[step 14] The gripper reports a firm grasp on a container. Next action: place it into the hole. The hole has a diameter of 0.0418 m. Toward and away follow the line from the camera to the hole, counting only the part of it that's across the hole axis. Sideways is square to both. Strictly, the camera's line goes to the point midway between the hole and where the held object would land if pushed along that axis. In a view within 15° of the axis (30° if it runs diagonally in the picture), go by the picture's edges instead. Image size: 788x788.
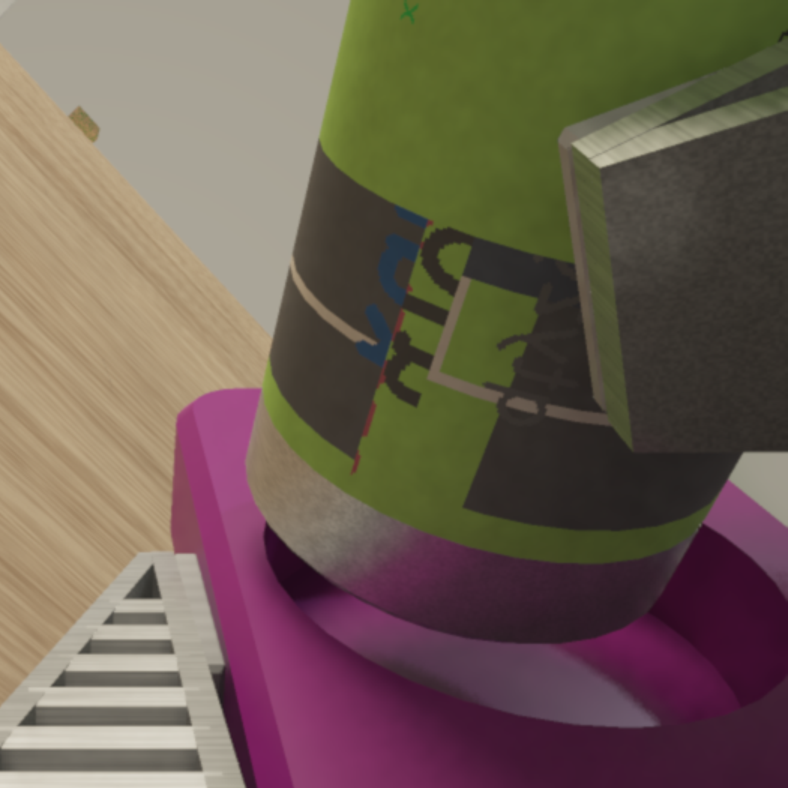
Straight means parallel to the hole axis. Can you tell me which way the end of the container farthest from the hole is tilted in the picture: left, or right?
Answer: Right
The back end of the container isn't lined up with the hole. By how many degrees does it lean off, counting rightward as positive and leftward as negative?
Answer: +8°
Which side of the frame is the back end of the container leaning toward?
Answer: Right
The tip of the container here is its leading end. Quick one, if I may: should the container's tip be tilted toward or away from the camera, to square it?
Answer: Toward
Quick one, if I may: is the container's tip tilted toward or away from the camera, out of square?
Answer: Away
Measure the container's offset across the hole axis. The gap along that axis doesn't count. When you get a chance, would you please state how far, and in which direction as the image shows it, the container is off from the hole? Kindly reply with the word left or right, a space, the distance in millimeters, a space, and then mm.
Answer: left 6.1 mm
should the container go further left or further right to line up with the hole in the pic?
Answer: further right
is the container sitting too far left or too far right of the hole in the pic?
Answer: too far left
